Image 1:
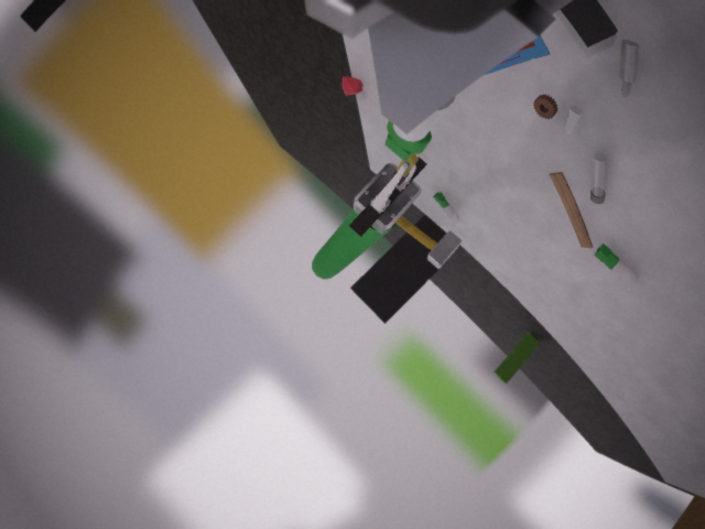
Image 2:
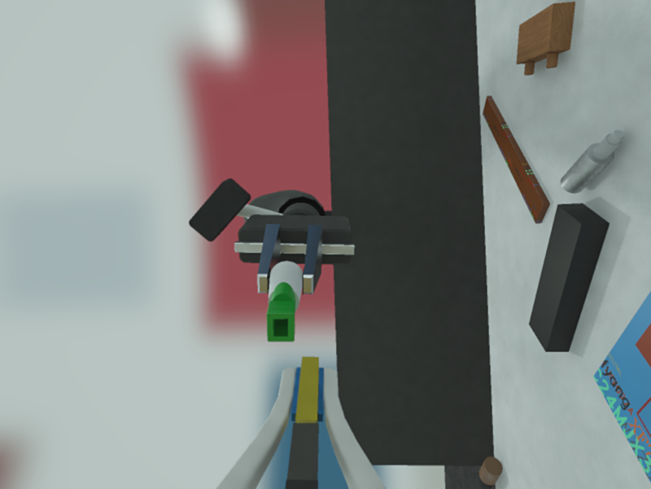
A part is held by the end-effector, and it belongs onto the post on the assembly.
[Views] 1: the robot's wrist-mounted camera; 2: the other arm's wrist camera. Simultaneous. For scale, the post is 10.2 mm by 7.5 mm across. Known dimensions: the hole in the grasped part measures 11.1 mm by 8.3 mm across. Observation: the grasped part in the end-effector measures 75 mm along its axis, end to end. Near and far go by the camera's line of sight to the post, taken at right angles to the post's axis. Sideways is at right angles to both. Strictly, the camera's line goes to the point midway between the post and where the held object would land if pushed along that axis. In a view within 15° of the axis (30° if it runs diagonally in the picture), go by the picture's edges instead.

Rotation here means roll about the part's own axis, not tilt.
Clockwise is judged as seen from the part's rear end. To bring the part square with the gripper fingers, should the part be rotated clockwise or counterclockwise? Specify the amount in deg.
0.0 degrees
